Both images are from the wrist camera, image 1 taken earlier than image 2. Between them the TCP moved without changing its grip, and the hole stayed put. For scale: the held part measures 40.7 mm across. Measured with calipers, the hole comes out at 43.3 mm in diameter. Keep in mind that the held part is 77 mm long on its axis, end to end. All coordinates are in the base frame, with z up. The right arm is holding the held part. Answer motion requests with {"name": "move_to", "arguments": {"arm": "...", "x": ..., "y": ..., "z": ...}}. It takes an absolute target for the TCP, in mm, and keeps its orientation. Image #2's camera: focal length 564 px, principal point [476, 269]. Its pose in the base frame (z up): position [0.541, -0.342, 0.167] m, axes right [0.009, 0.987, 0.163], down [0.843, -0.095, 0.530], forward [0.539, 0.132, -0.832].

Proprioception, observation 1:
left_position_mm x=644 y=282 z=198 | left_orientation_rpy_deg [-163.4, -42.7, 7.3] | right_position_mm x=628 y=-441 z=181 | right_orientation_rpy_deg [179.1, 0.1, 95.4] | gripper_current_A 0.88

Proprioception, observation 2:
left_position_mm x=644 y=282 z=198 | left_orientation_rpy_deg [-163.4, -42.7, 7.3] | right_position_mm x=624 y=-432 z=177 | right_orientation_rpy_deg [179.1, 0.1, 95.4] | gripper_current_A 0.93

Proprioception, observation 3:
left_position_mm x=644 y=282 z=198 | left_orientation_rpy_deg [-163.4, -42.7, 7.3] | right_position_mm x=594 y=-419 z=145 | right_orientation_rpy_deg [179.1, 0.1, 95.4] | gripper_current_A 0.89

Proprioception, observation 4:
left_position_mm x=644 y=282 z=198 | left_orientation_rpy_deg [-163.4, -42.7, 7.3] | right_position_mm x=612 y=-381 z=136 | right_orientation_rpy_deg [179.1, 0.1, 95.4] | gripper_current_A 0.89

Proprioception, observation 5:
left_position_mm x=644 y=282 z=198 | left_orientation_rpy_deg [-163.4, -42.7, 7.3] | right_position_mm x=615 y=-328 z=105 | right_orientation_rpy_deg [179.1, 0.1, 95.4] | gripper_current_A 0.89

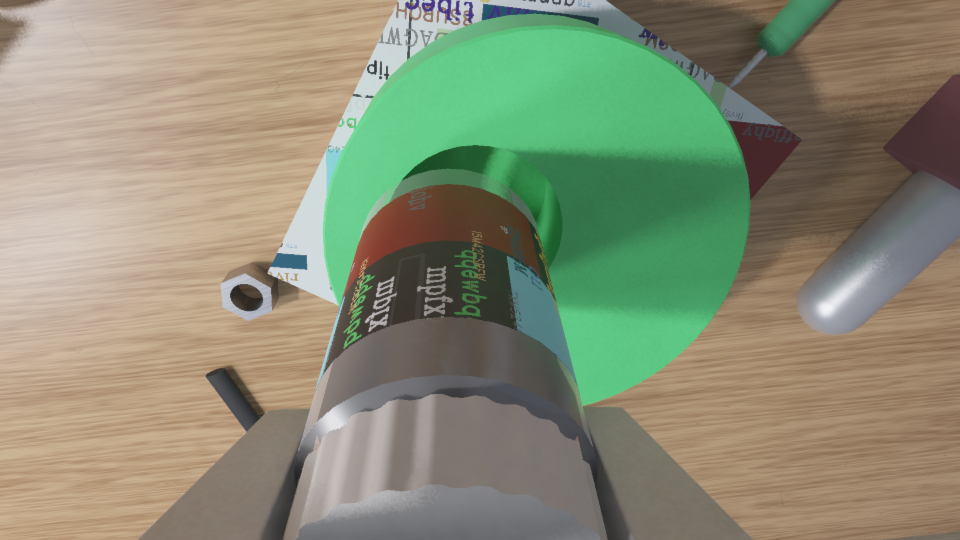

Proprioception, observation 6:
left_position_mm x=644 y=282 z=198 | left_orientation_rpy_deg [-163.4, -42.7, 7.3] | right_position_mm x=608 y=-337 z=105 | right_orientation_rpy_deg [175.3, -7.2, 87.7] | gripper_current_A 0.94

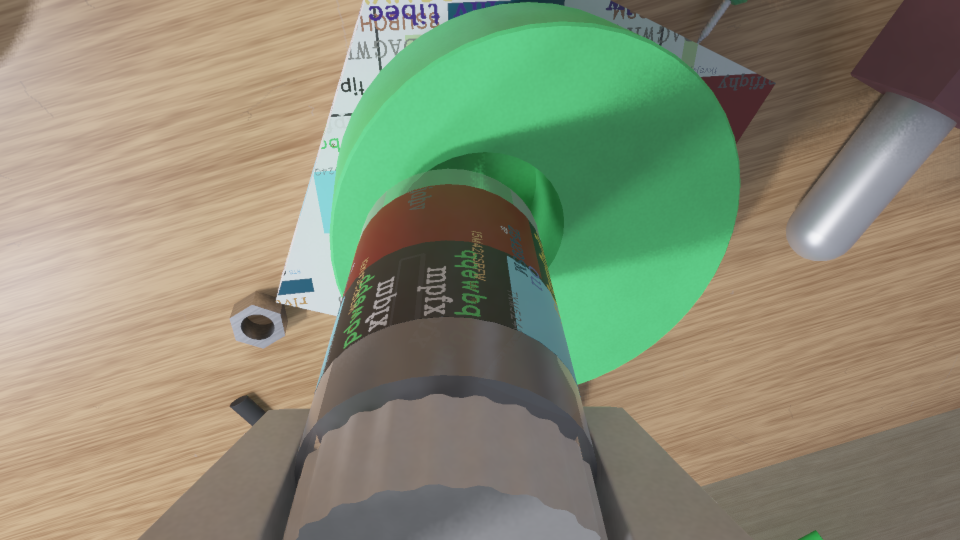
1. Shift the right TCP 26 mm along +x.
{"name": "move_to", "arguments": {"arm": "right", "x": 634, "y": -337, "z": 105}}
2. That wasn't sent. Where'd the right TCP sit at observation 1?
x=628 y=-441 z=181
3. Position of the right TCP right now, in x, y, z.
x=608 y=-337 z=105
